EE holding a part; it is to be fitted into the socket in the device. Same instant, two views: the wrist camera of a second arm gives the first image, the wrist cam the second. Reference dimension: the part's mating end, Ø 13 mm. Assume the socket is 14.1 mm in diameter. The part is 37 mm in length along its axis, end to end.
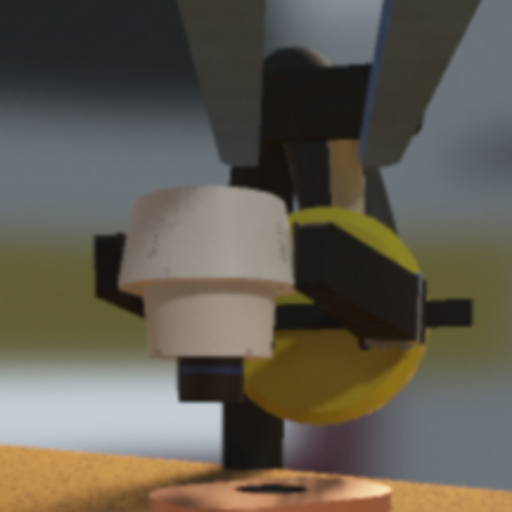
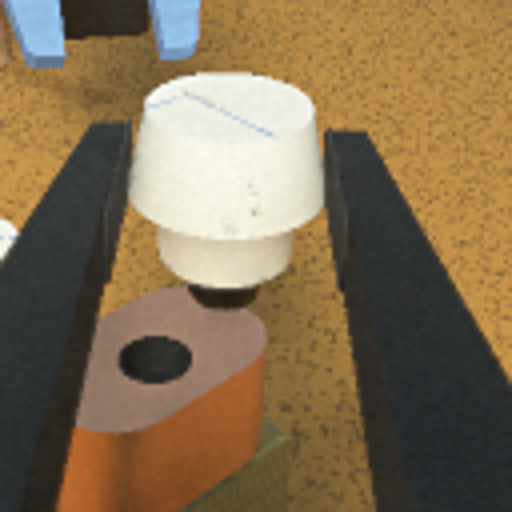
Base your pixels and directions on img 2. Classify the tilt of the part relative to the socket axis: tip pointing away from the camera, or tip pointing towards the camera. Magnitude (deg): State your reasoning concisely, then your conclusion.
If it were straight, the part would be seen about 56° from end-on
It's seen about 55° from end-on
Its rear end leans 56 - 55 = 1° towards the camera, so its tip points away from the camera
Answer: 1° away
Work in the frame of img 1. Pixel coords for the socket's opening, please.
(271, 489)
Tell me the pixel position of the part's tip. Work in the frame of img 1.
(210, 402)
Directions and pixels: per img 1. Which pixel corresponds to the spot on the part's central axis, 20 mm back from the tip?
(209, 297)
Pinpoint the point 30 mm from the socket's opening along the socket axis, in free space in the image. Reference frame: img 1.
(271, 330)
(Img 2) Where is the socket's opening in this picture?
(155, 359)
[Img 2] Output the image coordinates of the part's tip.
(223, 290)
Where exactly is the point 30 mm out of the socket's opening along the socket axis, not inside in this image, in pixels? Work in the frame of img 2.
(155, 218)
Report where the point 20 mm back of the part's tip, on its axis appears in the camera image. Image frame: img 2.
(226, 192)
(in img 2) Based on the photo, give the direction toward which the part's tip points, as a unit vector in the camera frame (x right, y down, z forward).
[-0.03, 0.94, 0.33]
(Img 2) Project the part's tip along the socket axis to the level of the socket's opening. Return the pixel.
(221, 366)
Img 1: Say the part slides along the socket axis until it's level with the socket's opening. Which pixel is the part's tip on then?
(211, 485)
